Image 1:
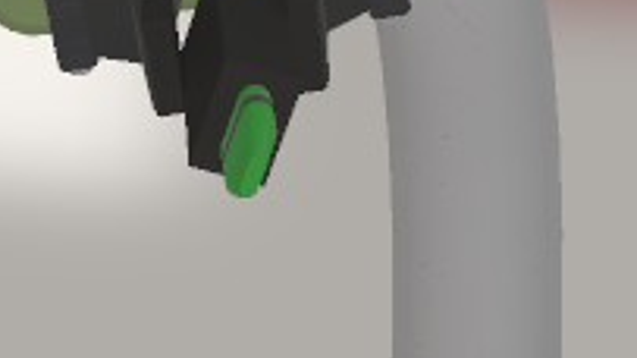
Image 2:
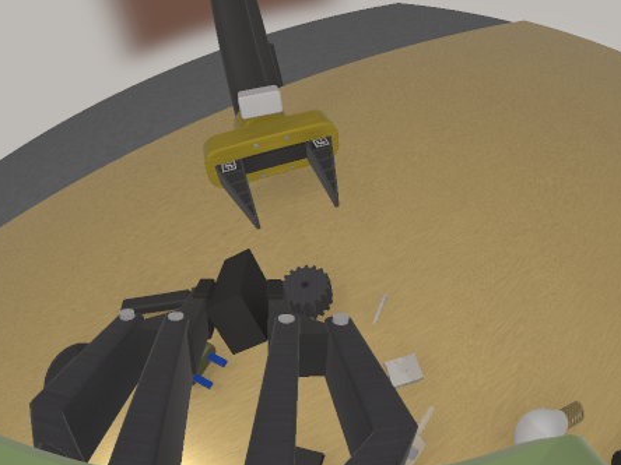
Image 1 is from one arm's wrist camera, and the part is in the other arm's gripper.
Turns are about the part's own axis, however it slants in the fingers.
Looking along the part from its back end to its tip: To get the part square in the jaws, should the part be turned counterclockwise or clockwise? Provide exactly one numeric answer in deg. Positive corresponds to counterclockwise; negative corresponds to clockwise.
-27
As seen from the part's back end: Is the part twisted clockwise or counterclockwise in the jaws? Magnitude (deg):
counterclockwise, 27 degrees
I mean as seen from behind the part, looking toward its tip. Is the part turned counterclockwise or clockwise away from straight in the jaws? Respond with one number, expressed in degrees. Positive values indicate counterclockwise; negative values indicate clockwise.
27
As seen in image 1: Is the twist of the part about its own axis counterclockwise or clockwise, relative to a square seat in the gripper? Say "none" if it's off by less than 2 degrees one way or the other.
clockwise
